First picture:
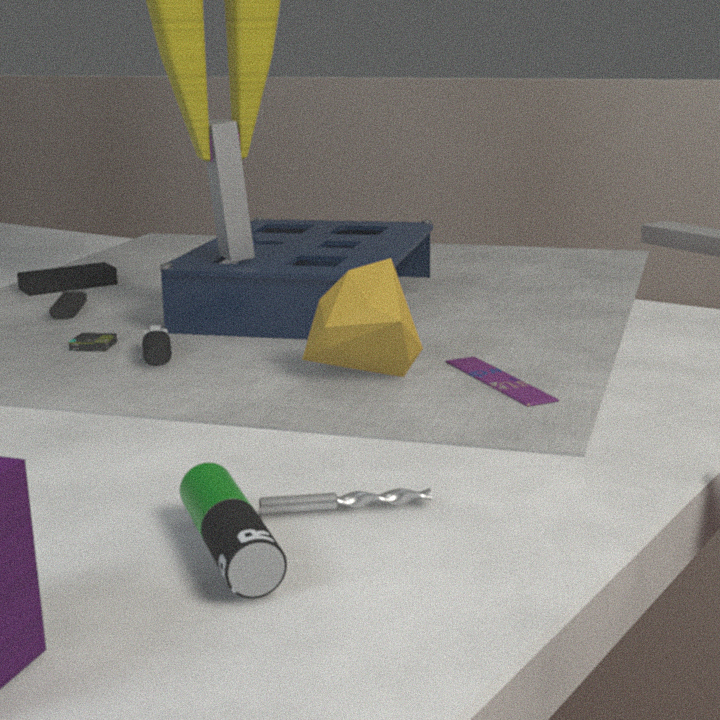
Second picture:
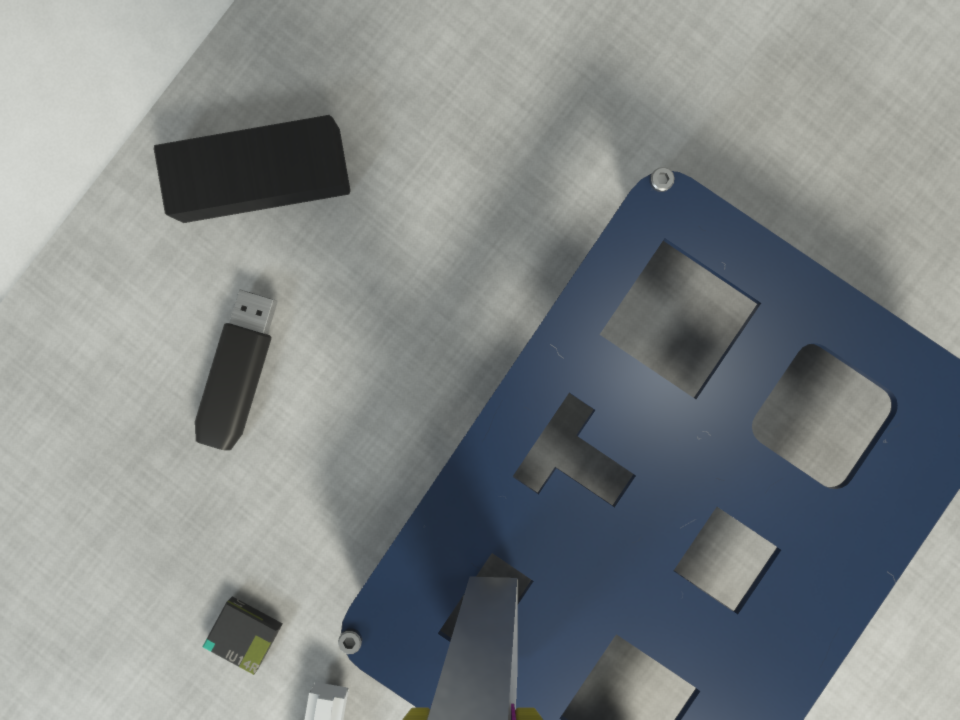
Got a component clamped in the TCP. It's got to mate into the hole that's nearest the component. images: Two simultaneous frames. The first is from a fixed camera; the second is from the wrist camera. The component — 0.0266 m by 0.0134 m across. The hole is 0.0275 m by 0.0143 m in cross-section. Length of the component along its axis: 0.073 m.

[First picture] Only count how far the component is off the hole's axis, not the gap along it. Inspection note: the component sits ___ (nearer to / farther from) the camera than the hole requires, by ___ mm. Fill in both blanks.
Nearer to, 3.4 mm
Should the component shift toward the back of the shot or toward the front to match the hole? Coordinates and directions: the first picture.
Toward the back
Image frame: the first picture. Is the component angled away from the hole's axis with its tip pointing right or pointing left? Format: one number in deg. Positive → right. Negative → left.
4.9
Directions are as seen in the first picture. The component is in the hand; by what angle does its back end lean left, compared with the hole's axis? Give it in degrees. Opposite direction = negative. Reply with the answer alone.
4.9
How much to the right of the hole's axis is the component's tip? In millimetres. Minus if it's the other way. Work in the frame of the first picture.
3.1
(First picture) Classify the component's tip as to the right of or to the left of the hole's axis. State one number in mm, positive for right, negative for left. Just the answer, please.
3.1
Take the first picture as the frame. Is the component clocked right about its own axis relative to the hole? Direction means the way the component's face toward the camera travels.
Yes
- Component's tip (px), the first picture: [236, 256]
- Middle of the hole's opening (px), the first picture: [231, 258]
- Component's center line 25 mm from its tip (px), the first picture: [230, 211]
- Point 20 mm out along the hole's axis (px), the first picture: [229, 222]
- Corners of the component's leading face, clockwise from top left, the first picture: [219, 254], [242, 250], [254, 258], [231, 262]
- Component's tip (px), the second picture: [493, 624]
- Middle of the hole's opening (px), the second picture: [485, 607]
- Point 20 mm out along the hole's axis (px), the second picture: [486, 640]
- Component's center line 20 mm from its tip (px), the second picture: [488, 658]
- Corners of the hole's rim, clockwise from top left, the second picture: [491, 552], [533, 581], [479, 661], [437, 633]
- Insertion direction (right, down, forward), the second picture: [0.00, 0.00, 1.00]
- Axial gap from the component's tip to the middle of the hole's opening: 1.8 mm
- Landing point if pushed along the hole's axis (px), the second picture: [493, 621]
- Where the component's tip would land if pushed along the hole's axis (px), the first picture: [237, 259]
